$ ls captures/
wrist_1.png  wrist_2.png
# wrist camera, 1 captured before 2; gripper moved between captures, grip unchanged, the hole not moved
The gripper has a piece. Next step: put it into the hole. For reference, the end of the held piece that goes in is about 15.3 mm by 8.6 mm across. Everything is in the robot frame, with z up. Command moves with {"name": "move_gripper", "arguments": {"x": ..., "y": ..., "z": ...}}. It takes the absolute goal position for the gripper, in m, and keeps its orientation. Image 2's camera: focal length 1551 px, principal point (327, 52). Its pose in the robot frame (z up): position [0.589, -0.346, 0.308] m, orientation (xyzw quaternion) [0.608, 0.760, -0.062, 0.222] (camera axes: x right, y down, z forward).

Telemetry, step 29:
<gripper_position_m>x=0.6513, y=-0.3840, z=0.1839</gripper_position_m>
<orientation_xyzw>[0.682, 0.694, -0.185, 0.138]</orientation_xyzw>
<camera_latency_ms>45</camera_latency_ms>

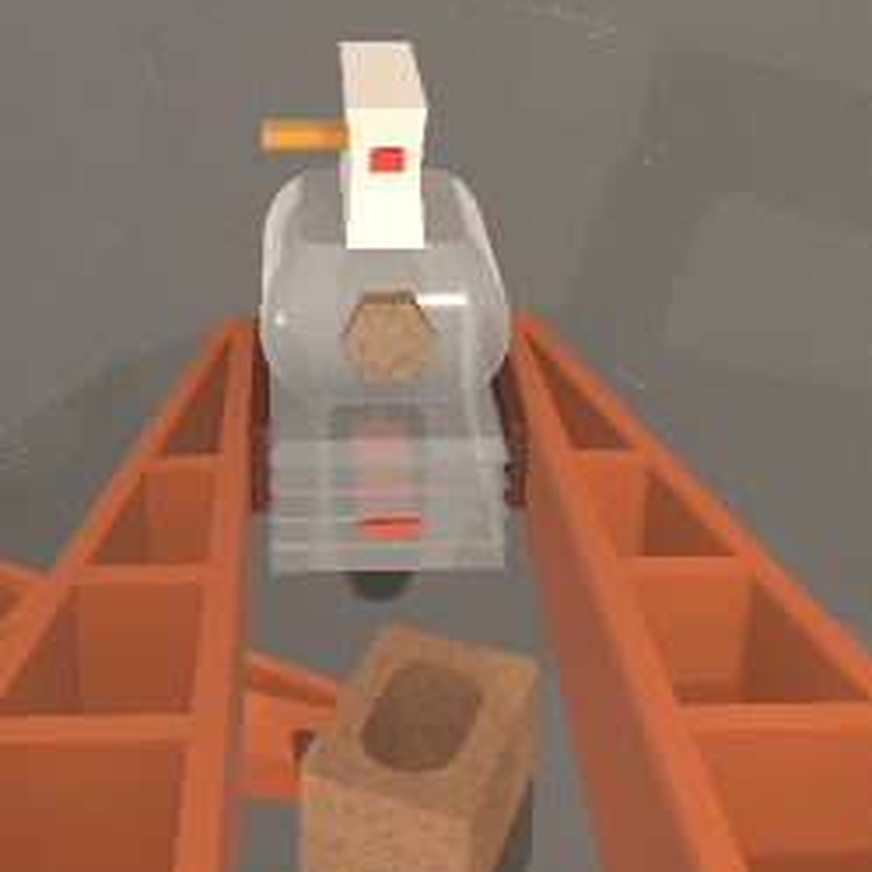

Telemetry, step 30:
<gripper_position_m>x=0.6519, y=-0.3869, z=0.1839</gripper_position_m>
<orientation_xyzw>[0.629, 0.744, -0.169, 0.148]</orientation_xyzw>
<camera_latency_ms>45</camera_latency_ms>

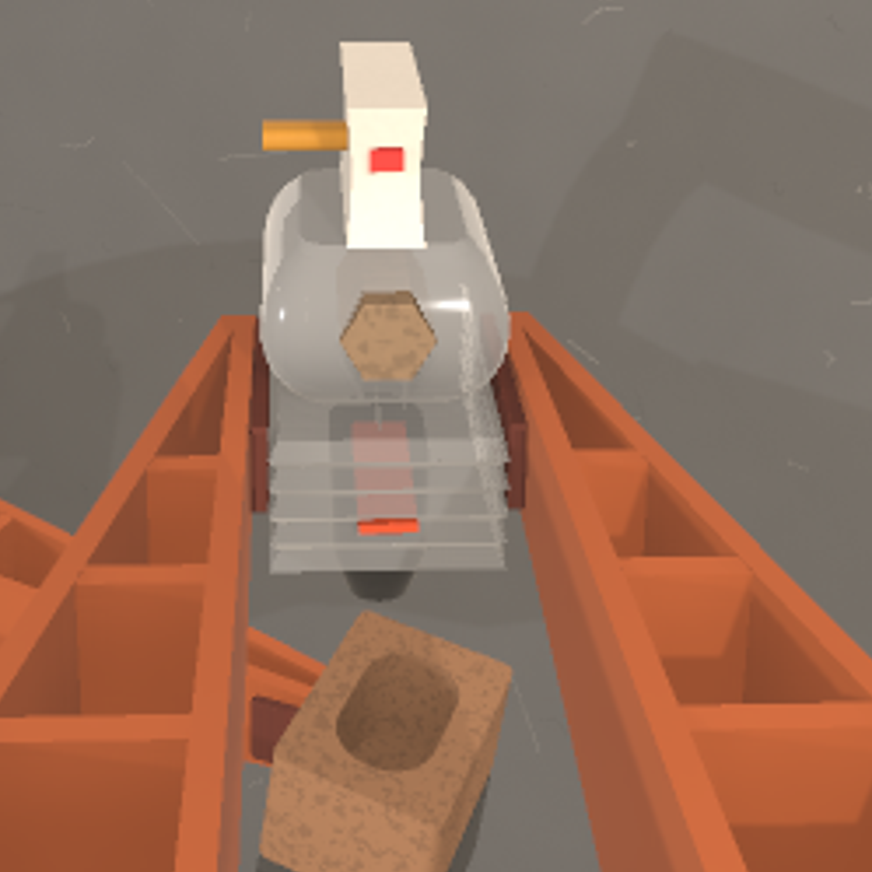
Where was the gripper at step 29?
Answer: x=0.6513, y=-0.3840, z=0.1839

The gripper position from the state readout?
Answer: x=0.6519, y=-0.3869, z=0.1839
